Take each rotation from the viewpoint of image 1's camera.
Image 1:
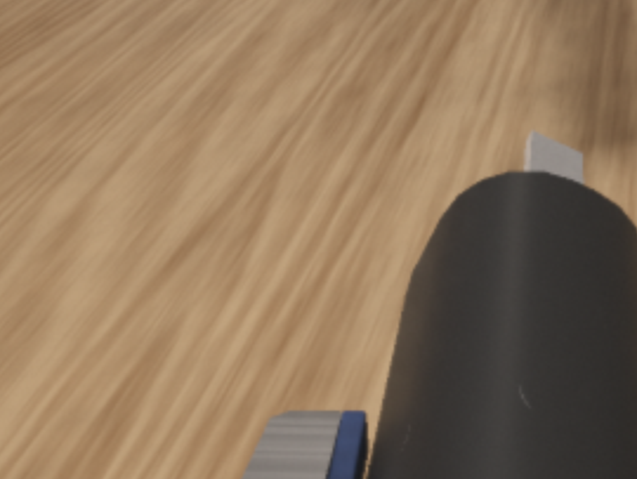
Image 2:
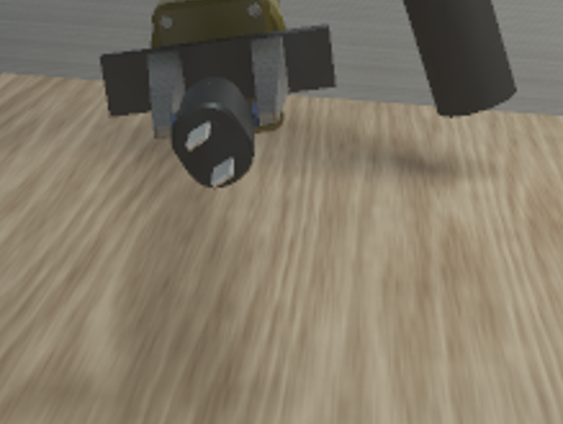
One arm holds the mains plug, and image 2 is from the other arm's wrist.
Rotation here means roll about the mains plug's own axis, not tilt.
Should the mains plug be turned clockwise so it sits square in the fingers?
no
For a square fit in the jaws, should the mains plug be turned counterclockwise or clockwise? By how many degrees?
25° counterclockwise
